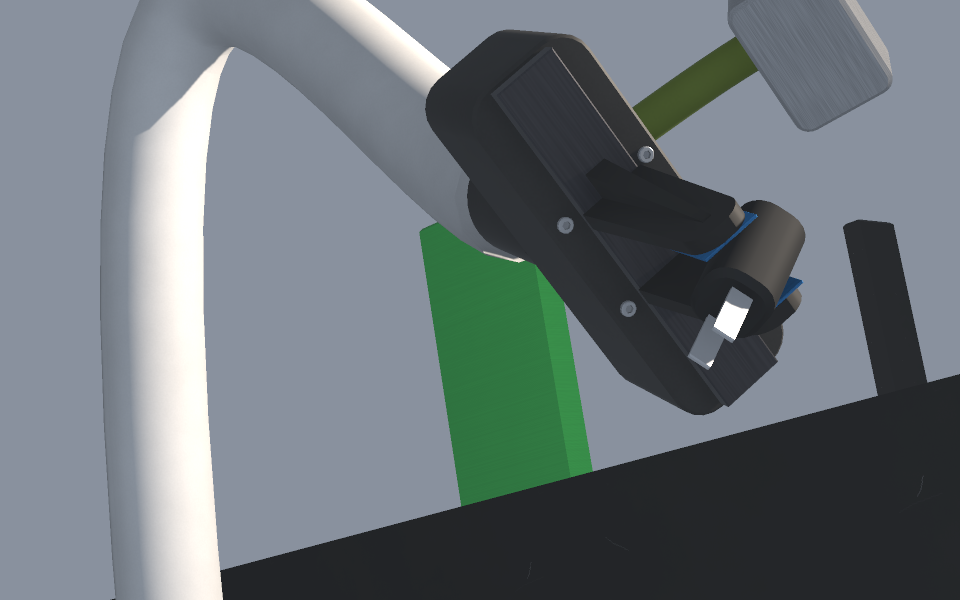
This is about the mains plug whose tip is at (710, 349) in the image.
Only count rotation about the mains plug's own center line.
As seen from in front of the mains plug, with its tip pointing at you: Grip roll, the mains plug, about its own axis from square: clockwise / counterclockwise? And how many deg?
27 deg counterclockwise
